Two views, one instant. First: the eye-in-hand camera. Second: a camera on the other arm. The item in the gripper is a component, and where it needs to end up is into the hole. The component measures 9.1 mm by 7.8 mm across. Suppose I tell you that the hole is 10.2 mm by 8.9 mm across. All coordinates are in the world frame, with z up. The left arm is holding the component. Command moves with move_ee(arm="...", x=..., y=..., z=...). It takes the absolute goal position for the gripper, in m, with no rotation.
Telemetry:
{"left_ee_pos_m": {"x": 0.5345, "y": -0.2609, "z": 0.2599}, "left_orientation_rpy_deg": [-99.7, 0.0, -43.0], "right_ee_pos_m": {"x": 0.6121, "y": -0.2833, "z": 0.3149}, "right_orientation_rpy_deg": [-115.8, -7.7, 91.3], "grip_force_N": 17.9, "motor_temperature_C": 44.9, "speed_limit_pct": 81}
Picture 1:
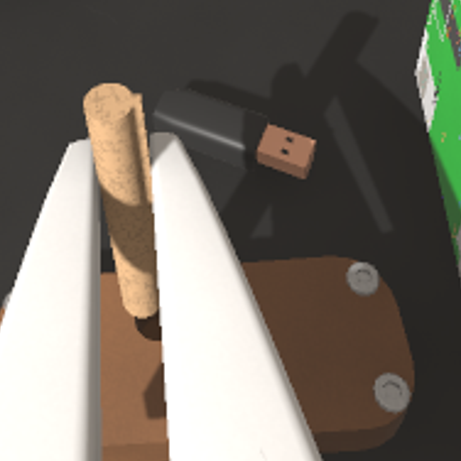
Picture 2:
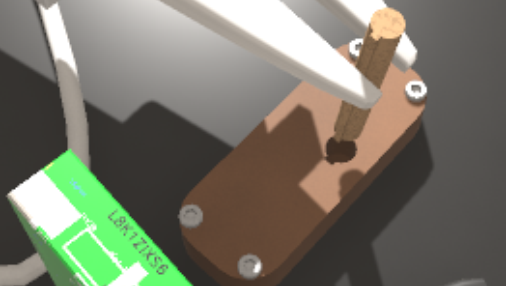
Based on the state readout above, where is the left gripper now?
{"x": 0.5345, "y": -0.2609, "z": 0.2599}
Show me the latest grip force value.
17.9 N
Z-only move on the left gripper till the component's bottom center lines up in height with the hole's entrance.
move_ee(arm="left", x=0.5345, y=-0.2609, z=0.2500)
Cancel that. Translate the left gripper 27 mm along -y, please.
move_ee(arm="left", x=0.5345, y=-0.2879, z=0.2599)
